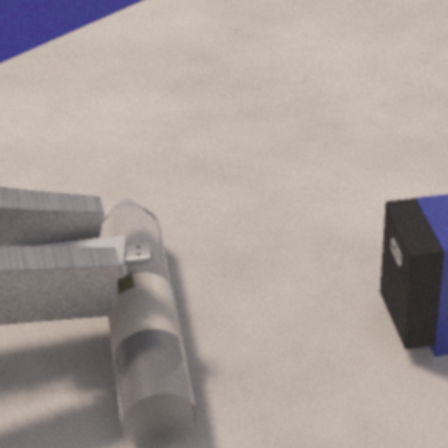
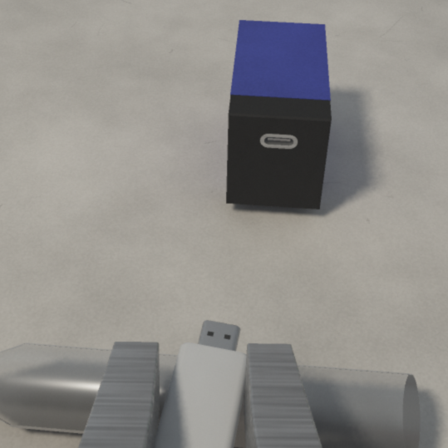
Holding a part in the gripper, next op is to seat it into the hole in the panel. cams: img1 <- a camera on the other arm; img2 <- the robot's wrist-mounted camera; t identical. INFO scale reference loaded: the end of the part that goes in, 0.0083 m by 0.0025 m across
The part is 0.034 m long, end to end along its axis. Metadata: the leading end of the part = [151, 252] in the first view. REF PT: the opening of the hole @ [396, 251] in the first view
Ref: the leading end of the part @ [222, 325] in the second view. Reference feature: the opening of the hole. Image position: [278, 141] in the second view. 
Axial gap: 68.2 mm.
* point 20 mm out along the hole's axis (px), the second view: [277, 186]
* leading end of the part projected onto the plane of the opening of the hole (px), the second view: [240, 134]
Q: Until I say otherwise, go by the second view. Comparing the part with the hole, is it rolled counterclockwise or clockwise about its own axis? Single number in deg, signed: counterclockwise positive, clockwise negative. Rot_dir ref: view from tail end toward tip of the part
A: -0.5
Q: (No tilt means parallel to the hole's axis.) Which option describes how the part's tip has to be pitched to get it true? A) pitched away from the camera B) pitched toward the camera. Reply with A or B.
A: A
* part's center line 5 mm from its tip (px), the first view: [133, 255]
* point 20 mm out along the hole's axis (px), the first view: [329, 259]
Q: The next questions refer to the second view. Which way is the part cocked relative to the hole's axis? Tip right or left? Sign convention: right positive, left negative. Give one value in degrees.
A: 7.0
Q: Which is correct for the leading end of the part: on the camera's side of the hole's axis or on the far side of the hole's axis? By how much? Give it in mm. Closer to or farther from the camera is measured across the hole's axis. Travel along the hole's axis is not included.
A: 1.8 mm to the camera's side
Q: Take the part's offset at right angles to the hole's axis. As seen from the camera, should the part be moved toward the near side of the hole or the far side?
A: far
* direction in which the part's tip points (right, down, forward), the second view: [0.20, -0.66, 0.72]
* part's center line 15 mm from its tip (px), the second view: [207, 389]
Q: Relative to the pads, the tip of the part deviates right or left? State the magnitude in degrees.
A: 11.6 degrees right
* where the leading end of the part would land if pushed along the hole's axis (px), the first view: [386, 226]
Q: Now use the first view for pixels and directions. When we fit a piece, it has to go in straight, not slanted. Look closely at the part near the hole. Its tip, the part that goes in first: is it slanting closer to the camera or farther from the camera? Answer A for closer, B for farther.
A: A
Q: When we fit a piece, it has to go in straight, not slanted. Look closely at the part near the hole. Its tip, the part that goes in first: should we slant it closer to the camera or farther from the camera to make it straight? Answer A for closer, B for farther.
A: B
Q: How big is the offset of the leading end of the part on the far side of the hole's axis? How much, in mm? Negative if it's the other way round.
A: 8.2
